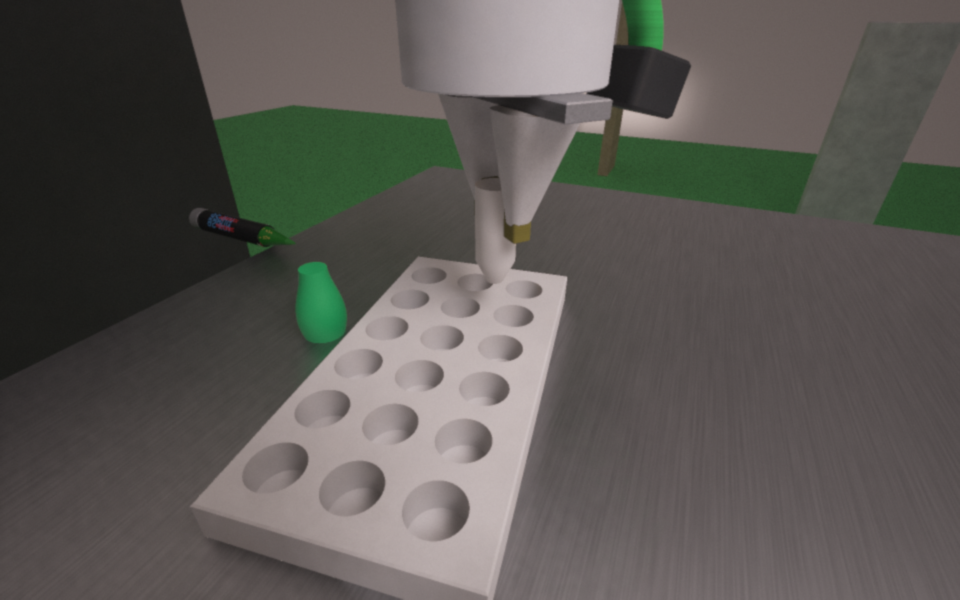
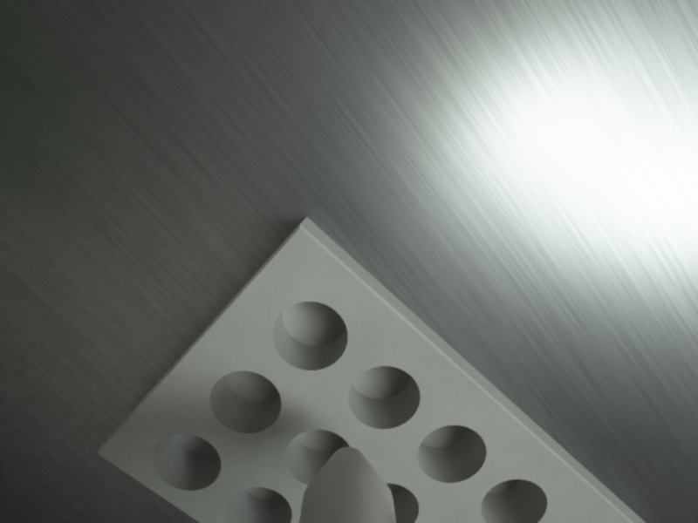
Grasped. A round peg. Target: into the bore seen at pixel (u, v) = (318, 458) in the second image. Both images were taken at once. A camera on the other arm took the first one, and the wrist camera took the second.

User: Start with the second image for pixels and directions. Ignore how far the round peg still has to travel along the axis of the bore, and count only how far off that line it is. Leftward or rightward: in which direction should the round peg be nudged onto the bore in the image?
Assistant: Leftward
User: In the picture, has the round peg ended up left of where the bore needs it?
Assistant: No
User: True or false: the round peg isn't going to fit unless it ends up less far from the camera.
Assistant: False
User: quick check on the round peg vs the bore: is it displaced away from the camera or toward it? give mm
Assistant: toward the camera, 14.7 mm
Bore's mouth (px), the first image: (460, 307)
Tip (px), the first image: (494, 279)
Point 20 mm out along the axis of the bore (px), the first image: (460, 270)
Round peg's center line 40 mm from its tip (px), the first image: (496, 197)
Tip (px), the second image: (348, 460)
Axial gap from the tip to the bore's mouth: 15.9 mm
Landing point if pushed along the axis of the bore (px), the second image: (348, 415)
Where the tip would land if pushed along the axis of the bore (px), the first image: (493, 308)
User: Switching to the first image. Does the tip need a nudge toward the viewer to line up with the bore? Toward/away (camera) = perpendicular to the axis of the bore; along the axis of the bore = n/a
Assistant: No
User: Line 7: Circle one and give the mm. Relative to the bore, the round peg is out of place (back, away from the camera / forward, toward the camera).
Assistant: Forward, toward the camera, 0.9 mm
